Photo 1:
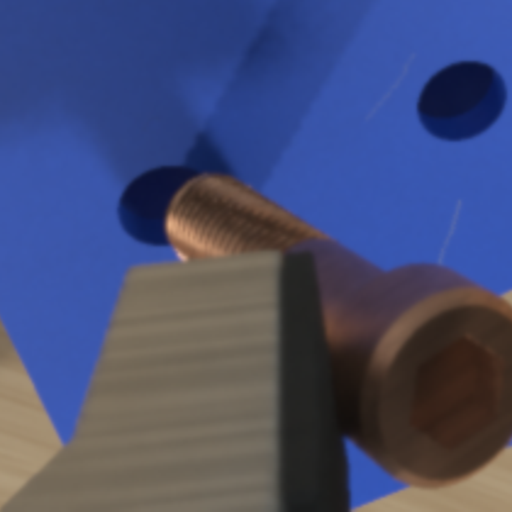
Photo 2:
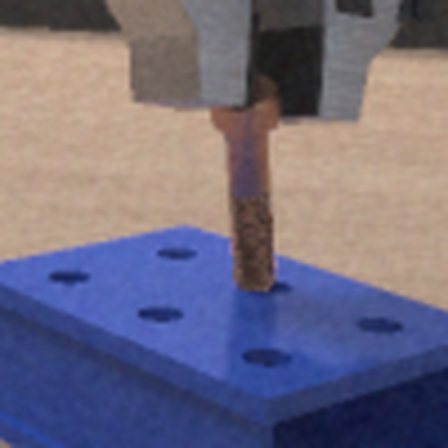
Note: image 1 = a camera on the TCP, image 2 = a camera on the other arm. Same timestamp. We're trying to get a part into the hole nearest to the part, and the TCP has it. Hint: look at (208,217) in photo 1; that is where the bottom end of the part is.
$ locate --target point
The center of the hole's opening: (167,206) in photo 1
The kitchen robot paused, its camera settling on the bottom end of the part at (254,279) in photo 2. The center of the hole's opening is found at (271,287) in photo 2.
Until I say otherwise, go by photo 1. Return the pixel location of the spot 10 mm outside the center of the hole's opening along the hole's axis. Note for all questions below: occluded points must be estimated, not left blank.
(180,279)
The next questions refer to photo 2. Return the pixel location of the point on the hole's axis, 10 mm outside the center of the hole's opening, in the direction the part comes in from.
(272,234)
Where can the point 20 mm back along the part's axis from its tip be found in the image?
(249,191)
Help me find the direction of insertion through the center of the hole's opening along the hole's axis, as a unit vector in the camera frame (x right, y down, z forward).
[-0.03, 1.00, 0.03]
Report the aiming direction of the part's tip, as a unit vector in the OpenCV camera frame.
[0.06, 0.91, 0.41]
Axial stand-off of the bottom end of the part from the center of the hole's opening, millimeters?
1.6 mm
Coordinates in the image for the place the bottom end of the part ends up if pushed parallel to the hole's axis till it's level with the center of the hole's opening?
(254,288)
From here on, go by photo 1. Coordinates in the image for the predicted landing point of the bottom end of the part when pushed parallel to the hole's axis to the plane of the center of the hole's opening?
(206,206)
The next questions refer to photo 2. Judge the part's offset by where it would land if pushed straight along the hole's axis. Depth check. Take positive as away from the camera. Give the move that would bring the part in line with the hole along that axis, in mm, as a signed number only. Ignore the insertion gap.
+1.1
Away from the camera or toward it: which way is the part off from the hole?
toward
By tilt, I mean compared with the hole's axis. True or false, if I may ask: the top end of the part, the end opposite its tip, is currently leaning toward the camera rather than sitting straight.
True
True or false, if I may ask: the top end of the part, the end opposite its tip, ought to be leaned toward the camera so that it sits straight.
False
